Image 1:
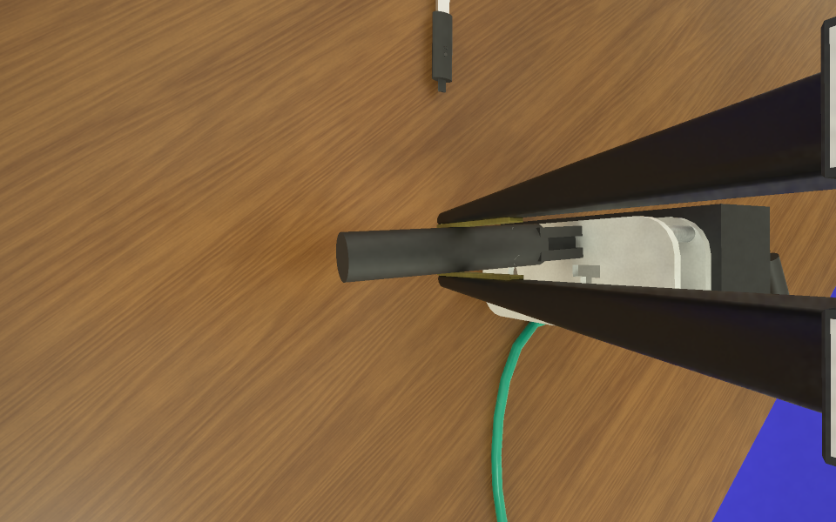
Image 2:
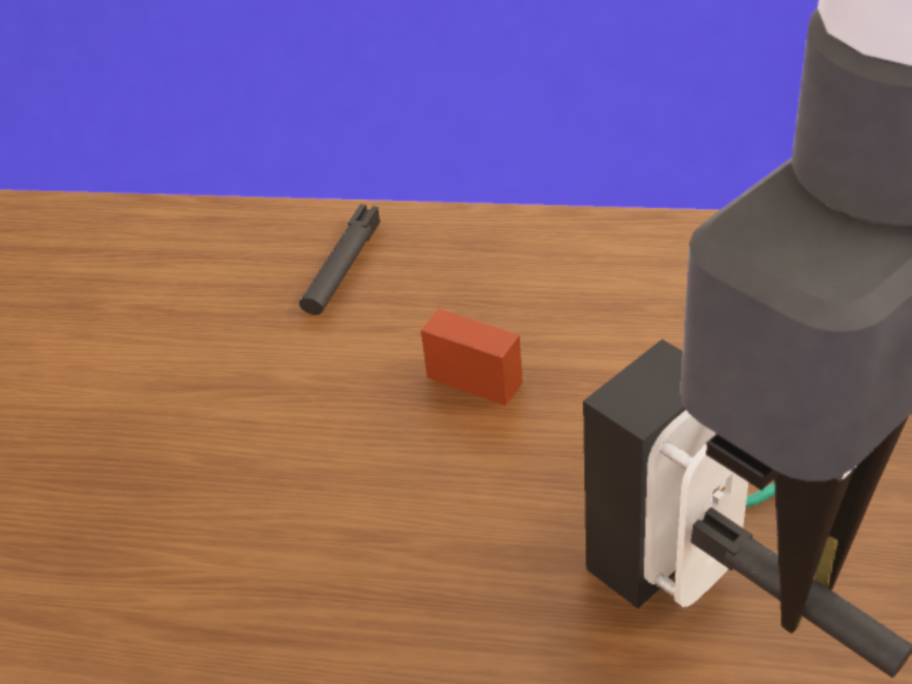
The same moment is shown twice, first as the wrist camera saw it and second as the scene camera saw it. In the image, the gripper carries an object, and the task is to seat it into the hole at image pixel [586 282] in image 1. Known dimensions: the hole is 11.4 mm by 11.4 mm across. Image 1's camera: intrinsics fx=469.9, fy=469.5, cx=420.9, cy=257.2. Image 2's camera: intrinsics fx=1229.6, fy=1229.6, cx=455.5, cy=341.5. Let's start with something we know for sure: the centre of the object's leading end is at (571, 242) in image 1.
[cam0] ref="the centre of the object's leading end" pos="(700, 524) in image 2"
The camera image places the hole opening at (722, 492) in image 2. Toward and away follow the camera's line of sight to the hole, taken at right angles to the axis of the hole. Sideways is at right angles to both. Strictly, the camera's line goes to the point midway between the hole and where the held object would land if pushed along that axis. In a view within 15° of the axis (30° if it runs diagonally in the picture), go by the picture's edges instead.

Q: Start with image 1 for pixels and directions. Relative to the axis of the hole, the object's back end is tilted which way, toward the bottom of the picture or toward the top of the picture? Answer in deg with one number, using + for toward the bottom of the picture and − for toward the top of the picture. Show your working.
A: Tip at (571, 242)
50 mm back along its center line: (443, 250)
If it were straight, that would be at (447, 243)
The difference has a component of 7.0 px toward the bottom of the picture
At about 3.43 px/mm, that's 7.0 / 3.43 = 2.0 mm
Its back end leans asin(2.0 / 50) = 2° that way, so its tip points toward the top of the picture
Final answer: 2
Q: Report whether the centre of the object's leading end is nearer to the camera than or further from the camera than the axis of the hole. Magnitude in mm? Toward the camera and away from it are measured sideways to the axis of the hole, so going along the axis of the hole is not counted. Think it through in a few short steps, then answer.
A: Image 1: tip at (571, 242), hole at (586, 282)
Image 2: tip at (700, 524), hole at (722, 492)
Let g be the gap along the axis, d the offset away from image 1's camera, and s the offset downward in image 1
s ≈ -13.7 mm
In image 1 it looks 3.5 mm out along the axis: 0.66 g + 0.75 d + 0.05 s = 3.5
In image 2 it looks -0.1 mm out along the axis: 0.93 g + 0.3 d + 0.19 s = -0.1
Solving: g = 1.2 mm, d = 4.5 mm
Final answer: 4.5 mm further
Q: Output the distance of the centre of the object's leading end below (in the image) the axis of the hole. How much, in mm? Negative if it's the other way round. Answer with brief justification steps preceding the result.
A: Tip at (571, 242), hole at (586, 282)
Gap along the axis ≈ 1.3 mm
Pushed straight in, it lands at (574, 242)
Its miss has a component of 40.5 px toward the top of the picture
Scale that way ≈ 2.96 px/mm
Offset = 40.5 / 2.96 = 13.7 mm
Final answer: -13.7
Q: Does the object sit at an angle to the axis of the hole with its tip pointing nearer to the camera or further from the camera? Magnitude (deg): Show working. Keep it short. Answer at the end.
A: If it were straight, the object would be seen about 43° from end-on
It's seen about 46° from end-on
Its back end leans 46 - 43 = 3° further from the camera, so its tip points nearer to the camera
Final answer: 3° nearer
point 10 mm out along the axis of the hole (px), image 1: (564, 283)
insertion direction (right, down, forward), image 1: [0.87, -0.02, 0.49]
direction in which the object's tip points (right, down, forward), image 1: [0.90, -0.07, 0.44]
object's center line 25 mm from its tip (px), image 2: (759, 564)
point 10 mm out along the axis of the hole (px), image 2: (744, 507)
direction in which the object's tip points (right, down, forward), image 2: [-0.71, -0.48, 0.51]
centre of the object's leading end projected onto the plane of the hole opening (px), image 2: (697, 522)
